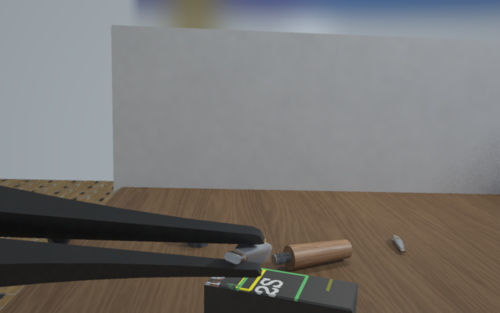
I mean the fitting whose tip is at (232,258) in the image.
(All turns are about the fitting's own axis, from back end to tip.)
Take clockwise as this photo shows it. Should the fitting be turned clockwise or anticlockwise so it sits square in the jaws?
Anticlockwise
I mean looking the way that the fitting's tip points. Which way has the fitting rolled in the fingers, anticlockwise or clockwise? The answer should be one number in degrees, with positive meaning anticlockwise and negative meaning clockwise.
17.6
